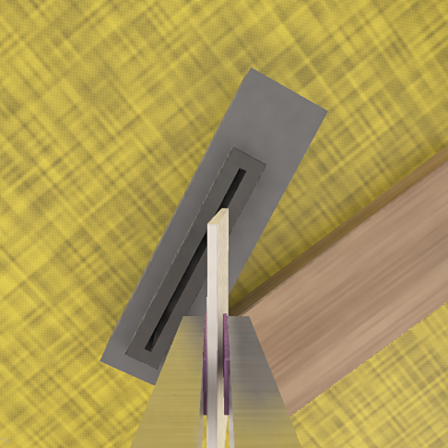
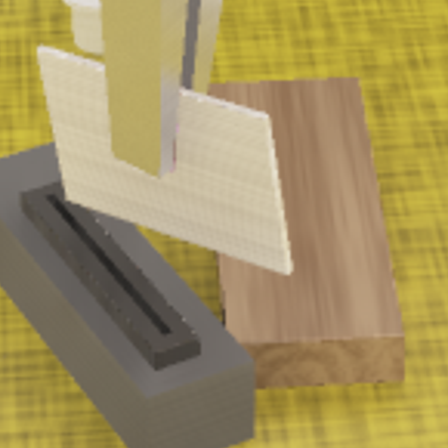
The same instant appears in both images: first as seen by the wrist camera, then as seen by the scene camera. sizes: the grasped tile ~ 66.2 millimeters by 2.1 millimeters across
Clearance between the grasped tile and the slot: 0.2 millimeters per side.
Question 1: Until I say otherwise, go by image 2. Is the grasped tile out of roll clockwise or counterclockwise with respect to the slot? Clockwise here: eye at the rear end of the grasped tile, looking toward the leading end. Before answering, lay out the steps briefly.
Across its leading end, its midline runs from (71,199) to (287,272)
Matched to the slot, that would run from (118,168) to (240,306)
So it's rolled about 28° counterclockwise
So: counterclockwise
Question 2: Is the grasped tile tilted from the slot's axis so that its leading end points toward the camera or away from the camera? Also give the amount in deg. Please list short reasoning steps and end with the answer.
If it were straight, the grasped tile would be seen about 55° from end-on
It's seen about 51° from end-on
Its rear end leans 55 - 51 = 4° toward the camera, so its leading end points away from the camera
So: 4 deg away
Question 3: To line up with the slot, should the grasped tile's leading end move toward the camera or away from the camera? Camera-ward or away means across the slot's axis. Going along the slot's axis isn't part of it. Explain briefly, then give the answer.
Image 2: leading end at (177,235), slot at (106,261)
Image 1: leading end at (224,315), slot at (194,261)
Let g be the gap along the axis, d the offset away from image 2's camera, and s the offset to the right in image 2
s ≈ 17.6 mm
In image 2 it looks 5.5 mm out along the axis: 0.81 g + 0.58 d - 0.01 s = 5.5
In image 1 it looks 8.6 mm across the axis (right is positive): 0.82 d + 0.57 s = 8.6
Solving: g = 8.3 mm, d = -1.7 mm
So: away
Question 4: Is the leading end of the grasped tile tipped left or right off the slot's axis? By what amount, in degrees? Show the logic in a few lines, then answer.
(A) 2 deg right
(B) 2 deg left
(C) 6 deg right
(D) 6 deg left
Leading end at (177,235)
10 mm back along its center line: (171,203)
If it were straight, that would be at (176,201)
The difference has a component of 4.7 px left
At about 4.13 px/mm, that's 4.7 / 4.13 = 1.1 mm
Its rear end leans asin(1.1 / 10) = 6° that way, so its leading end points right
So: C
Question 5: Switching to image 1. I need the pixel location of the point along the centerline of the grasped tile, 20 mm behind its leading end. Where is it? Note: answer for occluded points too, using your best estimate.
(220,337)
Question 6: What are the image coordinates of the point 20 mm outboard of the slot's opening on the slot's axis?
(195,278)
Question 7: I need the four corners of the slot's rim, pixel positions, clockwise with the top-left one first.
(239,168), (246,172), (151,351), (144,347)
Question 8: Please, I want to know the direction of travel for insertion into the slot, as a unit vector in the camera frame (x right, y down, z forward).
[-0.07, -0.16, 0.99]
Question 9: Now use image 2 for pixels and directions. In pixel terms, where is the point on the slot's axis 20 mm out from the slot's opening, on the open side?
(103,194)
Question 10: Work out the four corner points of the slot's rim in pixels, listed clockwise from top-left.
(45,196), (54,194), (172,331), (162,334)
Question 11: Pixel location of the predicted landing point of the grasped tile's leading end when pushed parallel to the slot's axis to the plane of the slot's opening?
(178,262)
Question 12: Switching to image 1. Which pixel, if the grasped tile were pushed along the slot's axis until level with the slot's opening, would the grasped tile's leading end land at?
(222,306)
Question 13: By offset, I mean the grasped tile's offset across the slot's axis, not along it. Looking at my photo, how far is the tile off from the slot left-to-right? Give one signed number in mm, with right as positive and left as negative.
+7.0 mm
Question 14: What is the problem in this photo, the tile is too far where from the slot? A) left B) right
B
